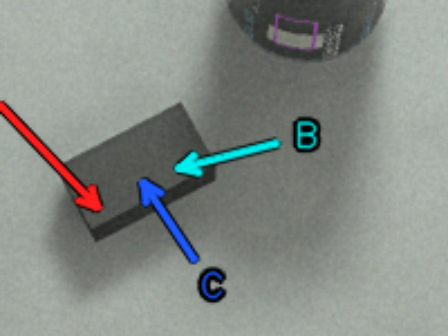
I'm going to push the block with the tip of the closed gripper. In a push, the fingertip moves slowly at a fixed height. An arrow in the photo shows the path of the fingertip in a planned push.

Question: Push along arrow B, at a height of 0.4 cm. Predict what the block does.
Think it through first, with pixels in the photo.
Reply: The push goes from (276, 143) to (179, 168).
In the photo, it goes mostly left.
The center of mass is at (137, 173). Projected to the push's height, it's at (138, 178).
The push's line passes through the center of mass.
Pushing left, through the center of mass, slides it with almost no turn.
Answer: It slides along with almost no turn.
